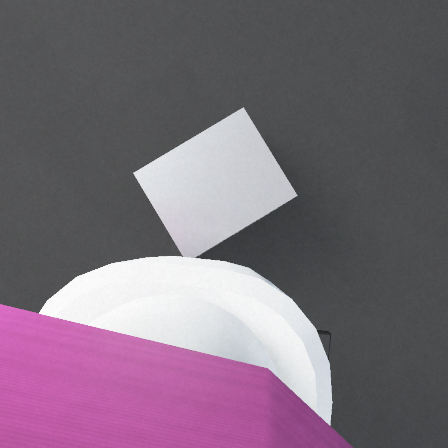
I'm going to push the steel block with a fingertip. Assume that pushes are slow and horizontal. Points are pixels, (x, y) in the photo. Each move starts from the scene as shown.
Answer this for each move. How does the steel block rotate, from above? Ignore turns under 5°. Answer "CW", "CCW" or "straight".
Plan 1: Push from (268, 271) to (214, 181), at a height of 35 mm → straight
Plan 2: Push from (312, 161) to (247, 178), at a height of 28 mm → straight
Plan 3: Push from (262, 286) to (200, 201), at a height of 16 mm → CW
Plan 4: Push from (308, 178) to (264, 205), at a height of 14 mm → CW
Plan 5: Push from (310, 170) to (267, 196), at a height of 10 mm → CW
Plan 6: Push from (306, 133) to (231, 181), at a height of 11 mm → straight
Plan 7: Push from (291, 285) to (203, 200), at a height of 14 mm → CW
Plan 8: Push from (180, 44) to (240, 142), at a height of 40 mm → CW
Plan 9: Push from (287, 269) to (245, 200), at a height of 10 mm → CCW
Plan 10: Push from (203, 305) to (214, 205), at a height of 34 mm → CW
